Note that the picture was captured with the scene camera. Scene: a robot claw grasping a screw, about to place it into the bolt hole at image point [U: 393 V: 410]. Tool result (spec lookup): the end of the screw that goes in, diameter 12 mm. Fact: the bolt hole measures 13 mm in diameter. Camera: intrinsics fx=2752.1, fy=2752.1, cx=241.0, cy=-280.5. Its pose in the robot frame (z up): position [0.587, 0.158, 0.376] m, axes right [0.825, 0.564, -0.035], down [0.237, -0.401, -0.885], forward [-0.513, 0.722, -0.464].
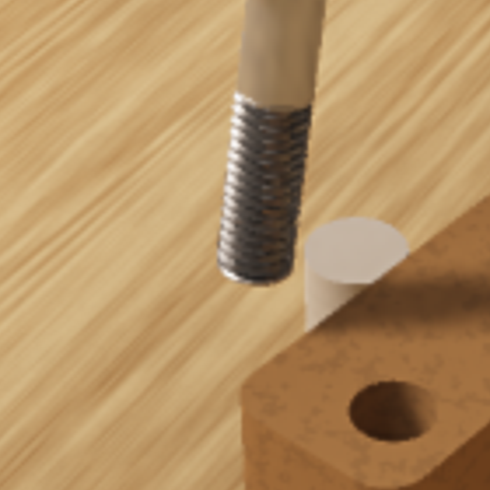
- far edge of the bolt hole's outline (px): (391, 380)
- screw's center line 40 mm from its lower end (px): (282, 31)
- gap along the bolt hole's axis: 7.7 mm

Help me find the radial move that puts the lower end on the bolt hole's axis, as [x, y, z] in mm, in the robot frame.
[29.7, -8.6, 0.0]
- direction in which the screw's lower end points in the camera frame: [-0.10, 0.93, 0.36]
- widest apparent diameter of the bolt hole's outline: 90 px
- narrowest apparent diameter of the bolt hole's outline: 61 px
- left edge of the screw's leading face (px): (216, 263)
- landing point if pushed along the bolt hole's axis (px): (256, 306)

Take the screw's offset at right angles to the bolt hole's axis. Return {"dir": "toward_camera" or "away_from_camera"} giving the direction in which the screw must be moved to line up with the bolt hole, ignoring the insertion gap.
{"dir": "toward_camera"}
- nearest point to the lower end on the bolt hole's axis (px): (392, 369)

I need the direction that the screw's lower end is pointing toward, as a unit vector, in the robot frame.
[-0.05, -0.17, -0.98]
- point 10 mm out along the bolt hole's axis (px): (392, 357)

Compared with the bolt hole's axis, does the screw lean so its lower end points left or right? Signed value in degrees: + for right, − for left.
-8

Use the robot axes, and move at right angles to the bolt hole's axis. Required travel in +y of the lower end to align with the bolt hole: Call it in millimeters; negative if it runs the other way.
-8.6
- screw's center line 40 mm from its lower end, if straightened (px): (245, 46)

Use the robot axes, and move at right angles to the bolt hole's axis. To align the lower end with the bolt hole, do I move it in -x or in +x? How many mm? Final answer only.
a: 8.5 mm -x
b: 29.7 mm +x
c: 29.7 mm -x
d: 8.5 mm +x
b

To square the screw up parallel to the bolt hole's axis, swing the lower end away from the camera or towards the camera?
away

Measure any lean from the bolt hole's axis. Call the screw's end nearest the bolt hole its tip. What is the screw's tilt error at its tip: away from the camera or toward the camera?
The tip is off by 6° toward the camera.
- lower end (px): (254, 266)
